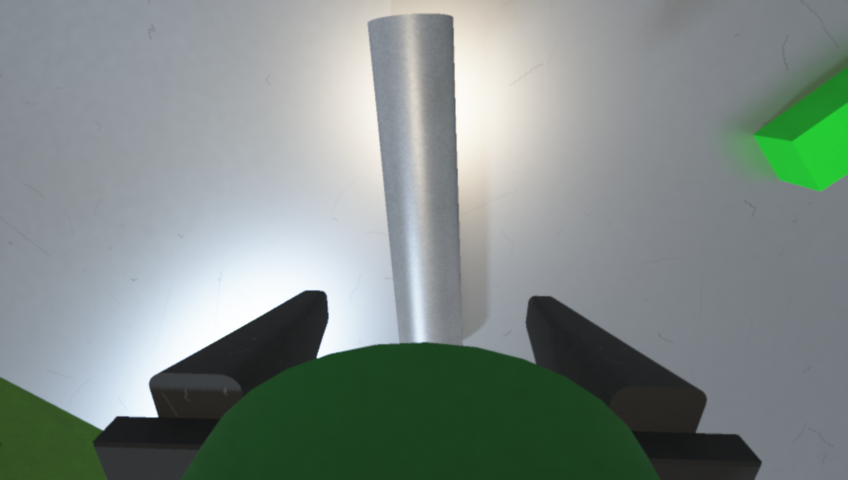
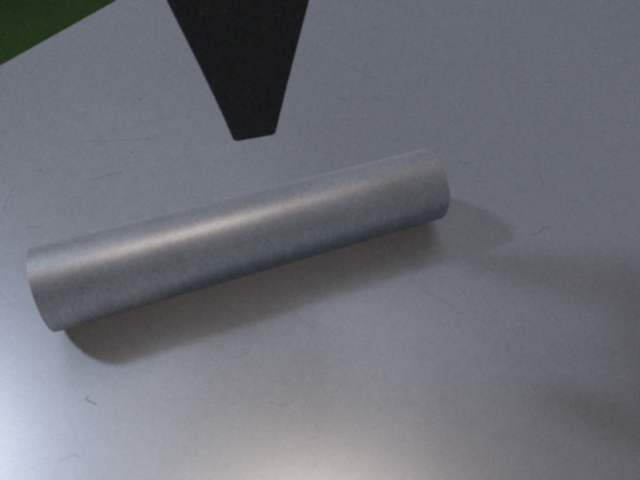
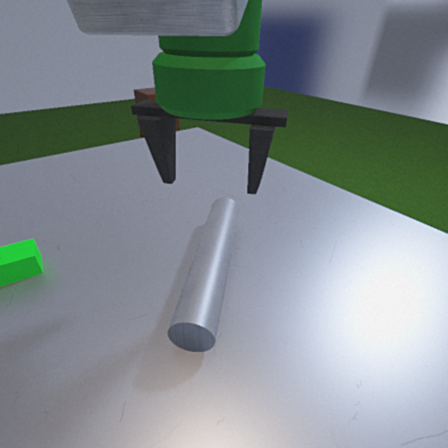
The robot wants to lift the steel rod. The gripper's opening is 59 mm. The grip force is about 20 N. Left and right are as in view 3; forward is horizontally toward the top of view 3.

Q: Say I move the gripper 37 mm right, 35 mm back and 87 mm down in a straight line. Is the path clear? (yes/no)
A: no
